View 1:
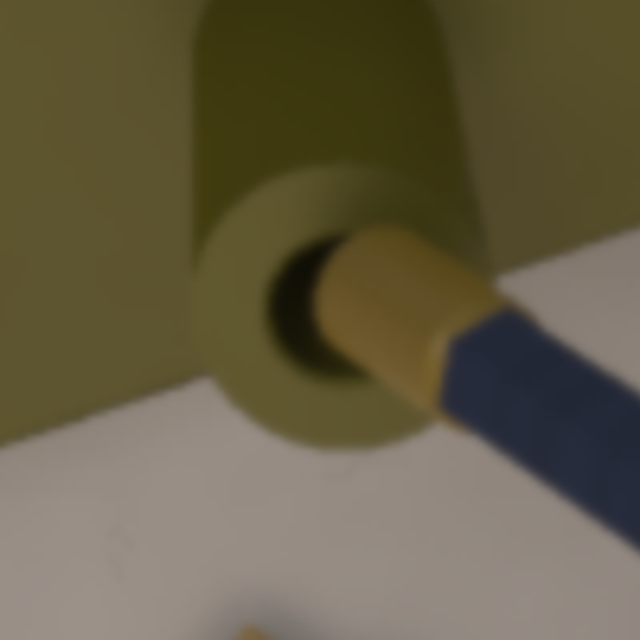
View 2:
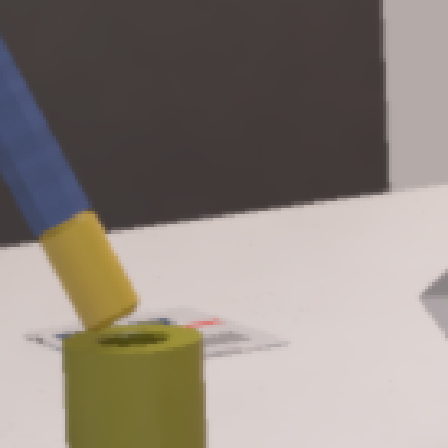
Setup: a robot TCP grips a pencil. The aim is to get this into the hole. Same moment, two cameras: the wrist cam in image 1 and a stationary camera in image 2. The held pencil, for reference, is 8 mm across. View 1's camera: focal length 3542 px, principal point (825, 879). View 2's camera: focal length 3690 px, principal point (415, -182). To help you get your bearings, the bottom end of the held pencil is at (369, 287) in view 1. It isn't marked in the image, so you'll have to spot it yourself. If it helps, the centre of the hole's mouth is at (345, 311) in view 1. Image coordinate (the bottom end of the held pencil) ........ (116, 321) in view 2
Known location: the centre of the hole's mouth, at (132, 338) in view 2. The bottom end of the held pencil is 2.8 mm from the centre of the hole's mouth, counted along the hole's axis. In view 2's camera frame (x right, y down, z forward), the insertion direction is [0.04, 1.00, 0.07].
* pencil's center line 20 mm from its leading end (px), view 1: (548, 409)
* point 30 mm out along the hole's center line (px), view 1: (366, 521)
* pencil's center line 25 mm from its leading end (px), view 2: (24, 148)
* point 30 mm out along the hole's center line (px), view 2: (122, 107)
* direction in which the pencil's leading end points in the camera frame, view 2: [0.47, 0.88, -0.04]
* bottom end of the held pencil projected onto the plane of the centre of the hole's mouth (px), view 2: (117, 342)
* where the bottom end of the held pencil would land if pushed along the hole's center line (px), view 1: (367, 270)

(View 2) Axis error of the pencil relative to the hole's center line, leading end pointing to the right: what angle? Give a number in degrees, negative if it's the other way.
+25

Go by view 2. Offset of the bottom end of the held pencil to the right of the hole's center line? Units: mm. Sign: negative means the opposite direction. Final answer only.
-2.0

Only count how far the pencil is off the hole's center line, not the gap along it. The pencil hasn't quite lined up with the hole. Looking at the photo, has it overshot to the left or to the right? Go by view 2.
It has overshot to the left.

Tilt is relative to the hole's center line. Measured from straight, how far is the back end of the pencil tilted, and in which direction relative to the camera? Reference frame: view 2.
9°, away from the camera

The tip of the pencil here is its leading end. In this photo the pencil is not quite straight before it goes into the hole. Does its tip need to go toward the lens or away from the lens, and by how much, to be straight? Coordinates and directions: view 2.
Away from the lens, 9°

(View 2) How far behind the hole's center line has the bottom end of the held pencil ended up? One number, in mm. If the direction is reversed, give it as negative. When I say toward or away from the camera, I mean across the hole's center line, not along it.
-2.1

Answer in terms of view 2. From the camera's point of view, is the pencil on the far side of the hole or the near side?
The near side

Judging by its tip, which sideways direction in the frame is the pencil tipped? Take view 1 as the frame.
Left

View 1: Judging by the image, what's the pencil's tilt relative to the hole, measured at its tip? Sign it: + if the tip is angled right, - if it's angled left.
-26°
